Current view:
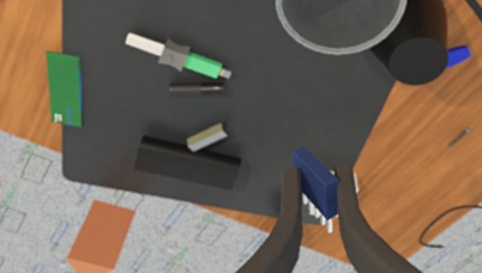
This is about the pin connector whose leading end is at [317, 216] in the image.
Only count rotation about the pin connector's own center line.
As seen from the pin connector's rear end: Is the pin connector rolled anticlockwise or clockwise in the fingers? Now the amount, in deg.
anticlockwise, 32°

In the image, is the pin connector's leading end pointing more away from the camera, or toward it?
away
